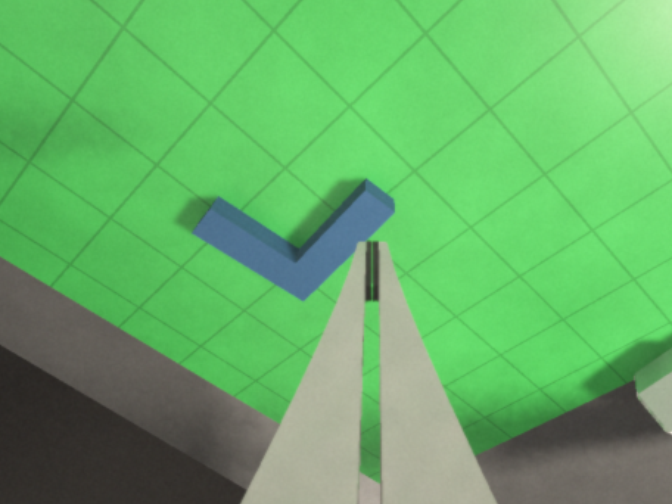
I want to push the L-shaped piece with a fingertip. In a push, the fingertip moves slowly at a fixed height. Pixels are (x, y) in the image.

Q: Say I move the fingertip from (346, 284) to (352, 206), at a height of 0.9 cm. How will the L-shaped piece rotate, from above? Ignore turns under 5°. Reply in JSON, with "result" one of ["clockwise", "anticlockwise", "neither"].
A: {"result": "anticlockwise"}

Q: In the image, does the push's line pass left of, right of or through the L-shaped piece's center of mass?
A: Right of it

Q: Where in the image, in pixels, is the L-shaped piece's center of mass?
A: (298, 242)

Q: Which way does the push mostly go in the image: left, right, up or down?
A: up
